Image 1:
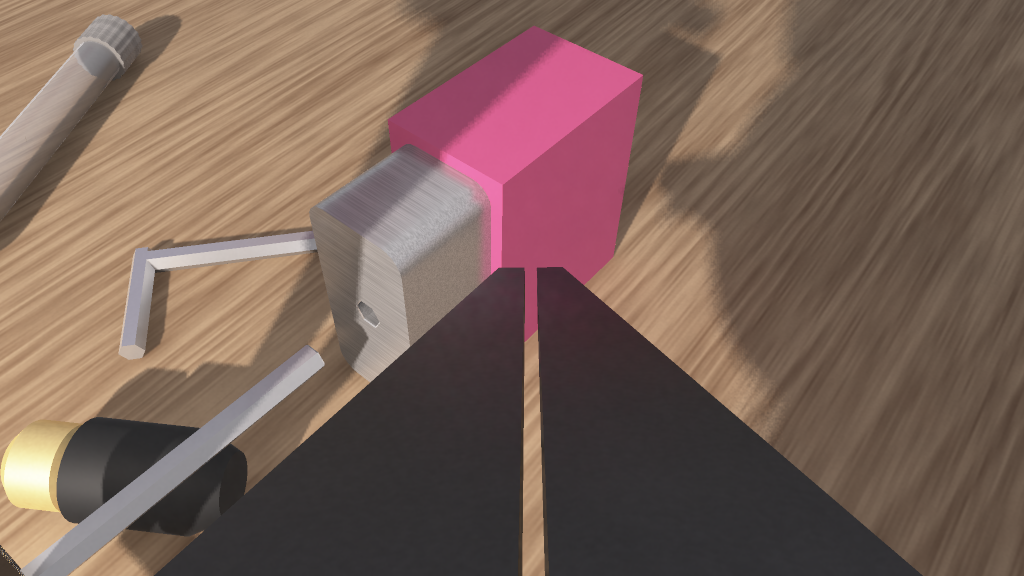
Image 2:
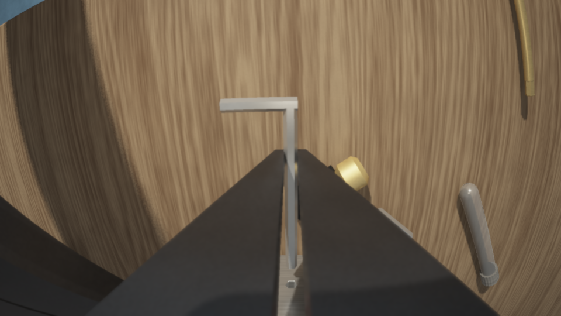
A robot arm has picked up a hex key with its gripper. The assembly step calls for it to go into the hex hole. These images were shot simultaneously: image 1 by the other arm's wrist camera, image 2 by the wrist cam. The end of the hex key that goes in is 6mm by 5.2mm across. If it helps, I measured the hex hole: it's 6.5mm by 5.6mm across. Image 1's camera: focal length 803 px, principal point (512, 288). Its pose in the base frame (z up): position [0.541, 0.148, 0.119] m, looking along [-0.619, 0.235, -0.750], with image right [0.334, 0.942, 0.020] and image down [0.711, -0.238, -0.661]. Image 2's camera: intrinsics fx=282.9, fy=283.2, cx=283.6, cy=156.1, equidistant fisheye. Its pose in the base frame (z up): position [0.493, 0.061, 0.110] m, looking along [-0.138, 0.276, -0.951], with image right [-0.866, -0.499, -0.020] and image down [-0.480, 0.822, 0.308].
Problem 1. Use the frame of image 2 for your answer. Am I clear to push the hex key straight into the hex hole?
Yes. It's lined up and straight, so push it straight in.
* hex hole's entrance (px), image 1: (367, 314)
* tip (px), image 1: (315, 355)
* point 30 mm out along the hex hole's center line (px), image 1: (247, 410)
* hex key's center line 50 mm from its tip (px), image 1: (76, 547)
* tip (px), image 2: (291, 266)
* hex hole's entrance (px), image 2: (291, 284)
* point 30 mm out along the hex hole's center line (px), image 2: (291, 241)
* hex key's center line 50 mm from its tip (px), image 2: (290, 179)
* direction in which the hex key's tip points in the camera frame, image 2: [0.02, 0.95, 0.31]
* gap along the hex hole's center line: 14 mm
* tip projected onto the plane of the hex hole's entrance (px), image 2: (291, 284)
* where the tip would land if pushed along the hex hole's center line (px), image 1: (367, 314)
